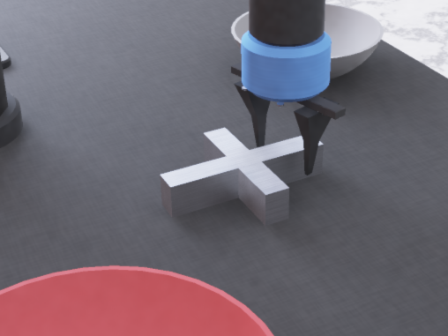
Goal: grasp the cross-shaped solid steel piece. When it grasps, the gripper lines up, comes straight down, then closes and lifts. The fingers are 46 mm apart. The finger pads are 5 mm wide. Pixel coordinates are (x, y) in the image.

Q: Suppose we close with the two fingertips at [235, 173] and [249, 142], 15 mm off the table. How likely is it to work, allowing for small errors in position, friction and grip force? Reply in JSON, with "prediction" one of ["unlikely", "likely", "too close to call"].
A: {"prediction": "unlikely"}
